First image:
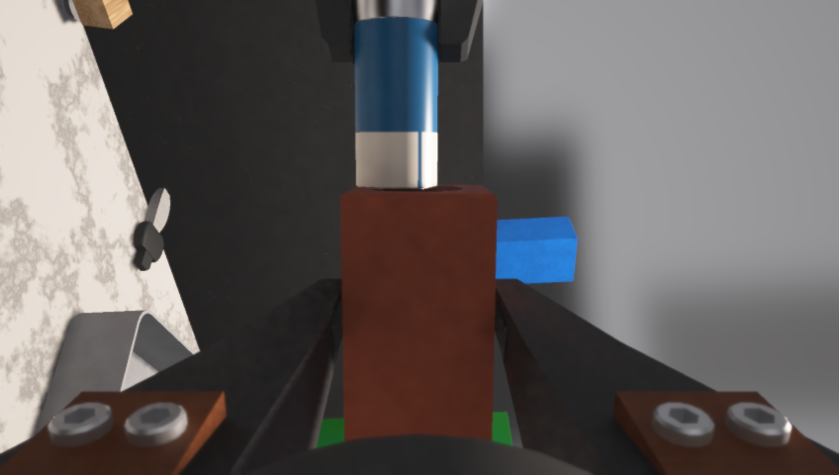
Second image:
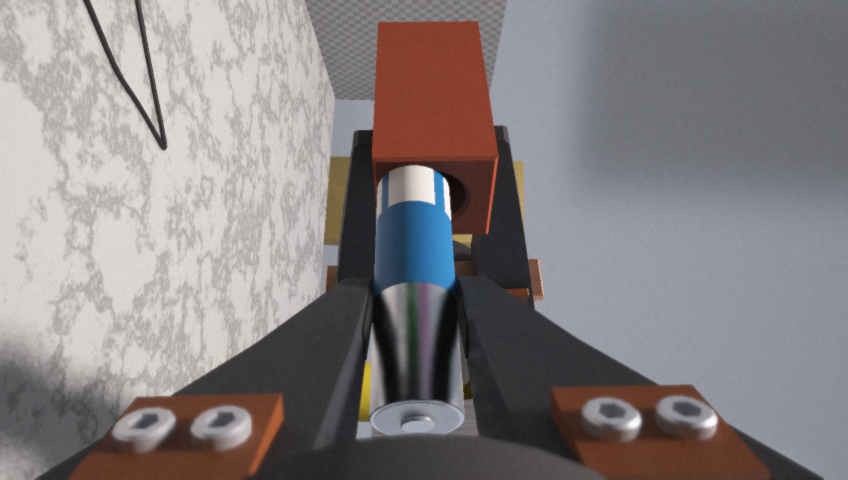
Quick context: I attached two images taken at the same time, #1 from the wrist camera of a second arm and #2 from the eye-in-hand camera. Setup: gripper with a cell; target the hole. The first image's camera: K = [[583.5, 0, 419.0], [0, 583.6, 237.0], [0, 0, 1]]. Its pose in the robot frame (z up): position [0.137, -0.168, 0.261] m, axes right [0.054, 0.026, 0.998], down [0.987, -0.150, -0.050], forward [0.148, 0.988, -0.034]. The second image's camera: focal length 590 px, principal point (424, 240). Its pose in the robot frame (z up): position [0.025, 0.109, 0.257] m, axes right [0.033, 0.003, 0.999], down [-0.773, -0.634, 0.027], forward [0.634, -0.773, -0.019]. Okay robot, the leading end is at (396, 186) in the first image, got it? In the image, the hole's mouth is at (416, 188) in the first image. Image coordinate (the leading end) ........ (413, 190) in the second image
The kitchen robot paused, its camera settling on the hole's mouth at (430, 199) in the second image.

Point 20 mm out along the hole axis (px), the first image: (416, 107)
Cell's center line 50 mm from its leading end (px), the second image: (415, 340)
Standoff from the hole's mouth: 0 mm
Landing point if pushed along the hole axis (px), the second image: (413, 190)
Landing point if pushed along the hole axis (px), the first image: (396, 187)

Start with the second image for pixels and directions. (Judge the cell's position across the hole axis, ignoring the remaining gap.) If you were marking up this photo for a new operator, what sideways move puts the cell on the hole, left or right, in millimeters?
Right, 5 mm

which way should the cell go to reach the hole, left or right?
right

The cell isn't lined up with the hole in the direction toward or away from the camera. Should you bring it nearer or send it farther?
Farther
